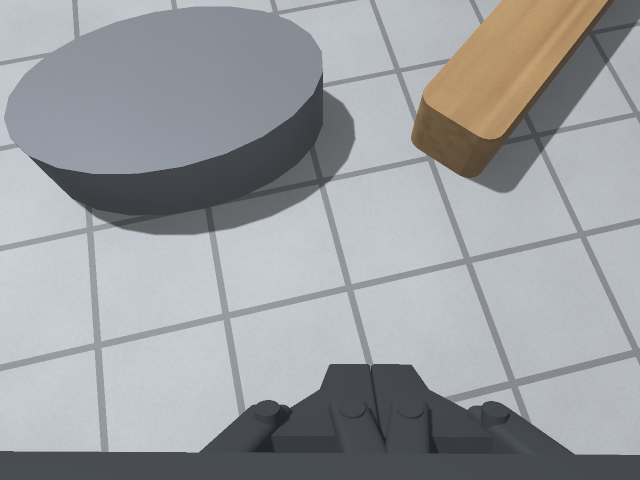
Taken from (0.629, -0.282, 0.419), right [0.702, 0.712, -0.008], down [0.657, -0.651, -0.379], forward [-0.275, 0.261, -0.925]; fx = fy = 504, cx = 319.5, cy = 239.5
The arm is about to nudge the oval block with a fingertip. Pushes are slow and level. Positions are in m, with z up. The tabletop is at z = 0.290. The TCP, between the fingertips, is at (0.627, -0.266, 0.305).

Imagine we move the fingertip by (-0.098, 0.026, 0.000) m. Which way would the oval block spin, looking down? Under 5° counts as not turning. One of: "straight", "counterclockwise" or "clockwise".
counterclockwise

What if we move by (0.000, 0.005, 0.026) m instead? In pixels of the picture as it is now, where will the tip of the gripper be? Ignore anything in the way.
(402, 346)

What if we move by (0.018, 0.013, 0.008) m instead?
(483, 395)

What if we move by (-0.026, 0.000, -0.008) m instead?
(292, 311)
